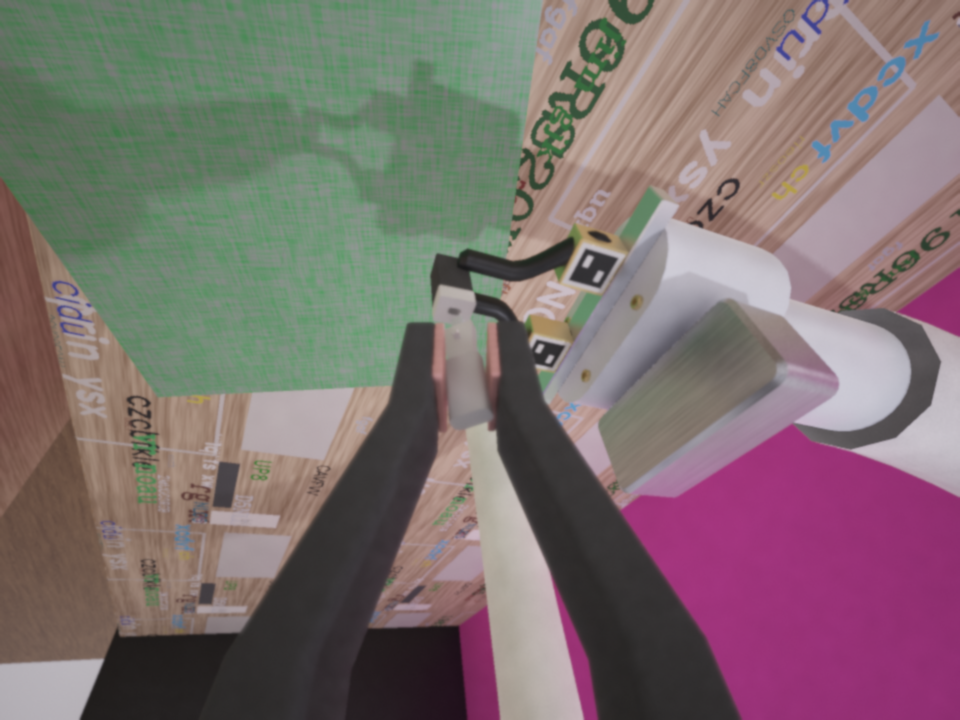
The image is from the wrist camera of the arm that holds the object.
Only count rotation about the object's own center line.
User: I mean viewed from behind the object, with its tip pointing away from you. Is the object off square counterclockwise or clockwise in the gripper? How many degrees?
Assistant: 21° counterclockwise
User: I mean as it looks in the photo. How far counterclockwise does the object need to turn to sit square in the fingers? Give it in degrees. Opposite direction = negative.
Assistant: -21
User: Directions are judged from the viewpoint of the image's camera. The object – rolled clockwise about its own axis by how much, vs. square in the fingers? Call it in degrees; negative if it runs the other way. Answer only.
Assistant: -21
